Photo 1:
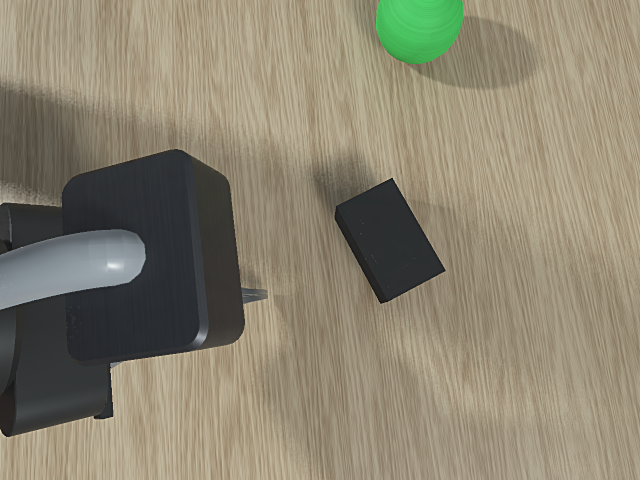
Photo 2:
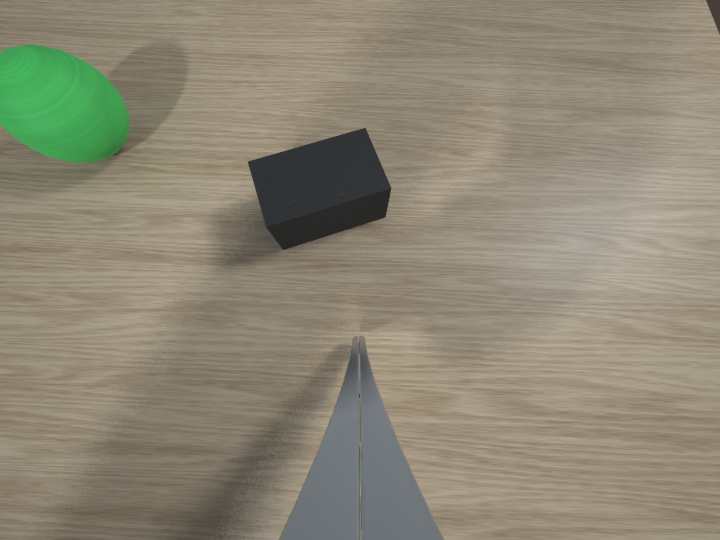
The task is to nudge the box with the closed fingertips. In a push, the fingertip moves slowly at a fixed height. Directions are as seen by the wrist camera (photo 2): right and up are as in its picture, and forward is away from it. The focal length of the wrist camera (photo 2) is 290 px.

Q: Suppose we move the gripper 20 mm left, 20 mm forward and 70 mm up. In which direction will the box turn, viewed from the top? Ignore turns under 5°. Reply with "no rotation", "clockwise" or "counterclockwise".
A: no rotation

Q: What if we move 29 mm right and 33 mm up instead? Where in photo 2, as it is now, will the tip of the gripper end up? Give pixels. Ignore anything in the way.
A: (412, 278)
